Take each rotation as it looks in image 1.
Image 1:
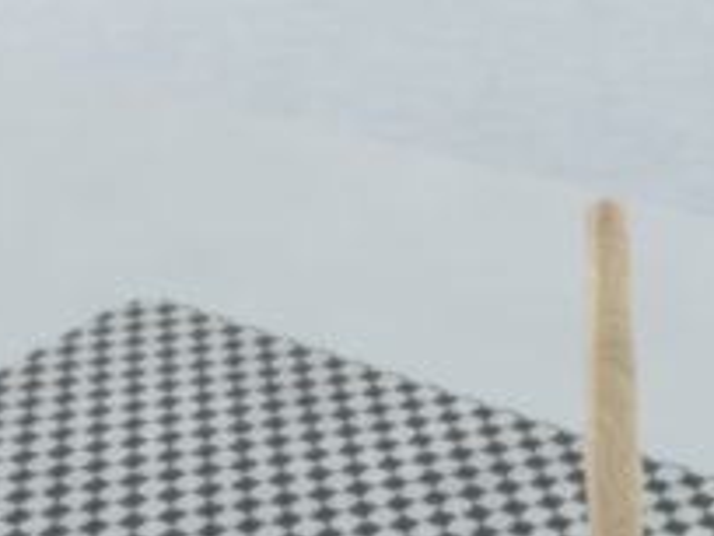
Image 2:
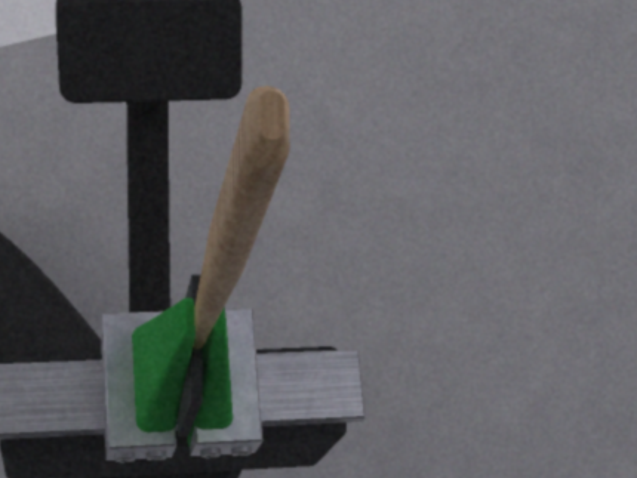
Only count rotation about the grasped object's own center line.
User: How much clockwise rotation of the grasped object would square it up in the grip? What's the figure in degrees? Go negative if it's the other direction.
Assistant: 4

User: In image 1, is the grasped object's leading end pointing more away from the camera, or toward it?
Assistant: Away

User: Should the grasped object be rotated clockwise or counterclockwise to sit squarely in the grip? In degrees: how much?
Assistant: Clockwise, 4 degrees
